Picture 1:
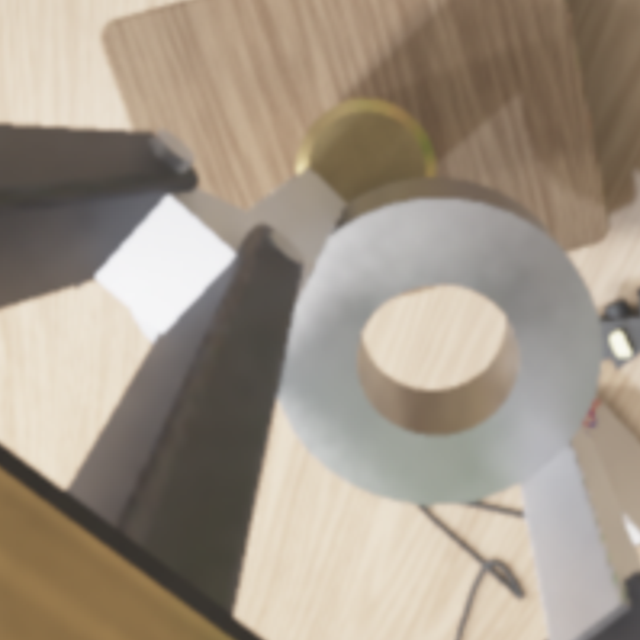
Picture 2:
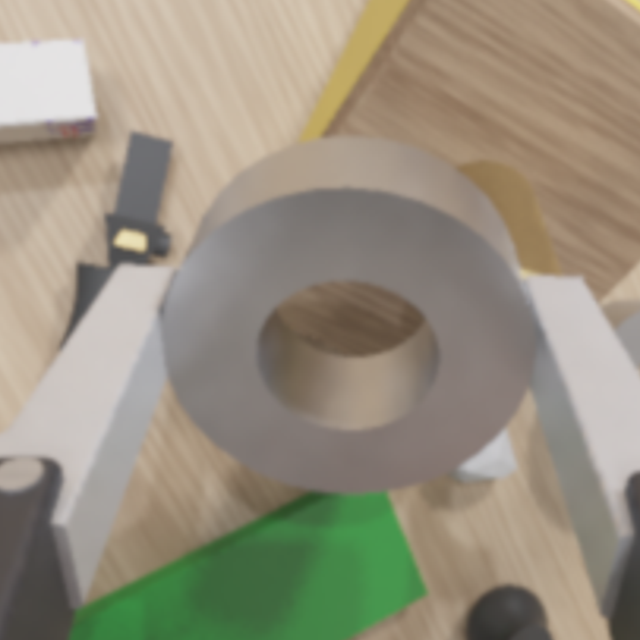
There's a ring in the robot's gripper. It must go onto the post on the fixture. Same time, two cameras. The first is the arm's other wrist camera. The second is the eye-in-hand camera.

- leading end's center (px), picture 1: (433, 323)
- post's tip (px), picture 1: (367, 172)
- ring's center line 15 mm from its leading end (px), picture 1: (437, 354)
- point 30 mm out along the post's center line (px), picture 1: (367, 192)
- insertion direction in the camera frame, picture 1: [-0.08, -0.29, 0.95]
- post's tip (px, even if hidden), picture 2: (506, 334)
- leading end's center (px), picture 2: (352, 292)
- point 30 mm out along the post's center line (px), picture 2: (534, 463)
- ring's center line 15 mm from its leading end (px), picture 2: (348, 344)
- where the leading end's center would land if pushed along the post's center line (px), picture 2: (353, 279)
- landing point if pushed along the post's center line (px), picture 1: (431, 318)

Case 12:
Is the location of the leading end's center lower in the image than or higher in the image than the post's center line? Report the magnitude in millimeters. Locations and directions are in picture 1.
lower, 27 mm

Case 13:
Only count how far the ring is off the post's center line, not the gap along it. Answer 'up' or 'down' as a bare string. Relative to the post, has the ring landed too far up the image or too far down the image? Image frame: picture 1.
down

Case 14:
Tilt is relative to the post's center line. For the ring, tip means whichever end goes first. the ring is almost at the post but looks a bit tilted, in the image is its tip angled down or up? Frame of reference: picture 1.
its tip is angled up.

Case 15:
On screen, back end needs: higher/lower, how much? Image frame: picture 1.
Higher, 4°

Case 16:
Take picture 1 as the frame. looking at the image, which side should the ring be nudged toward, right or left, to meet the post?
left

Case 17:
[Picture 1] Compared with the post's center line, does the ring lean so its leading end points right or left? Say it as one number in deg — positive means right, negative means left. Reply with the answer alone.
2

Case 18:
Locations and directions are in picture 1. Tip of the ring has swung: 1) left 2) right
2

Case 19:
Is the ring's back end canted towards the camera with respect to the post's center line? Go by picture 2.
yes

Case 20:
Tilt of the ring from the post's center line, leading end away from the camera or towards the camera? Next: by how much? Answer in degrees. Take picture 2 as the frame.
away, 5 deg
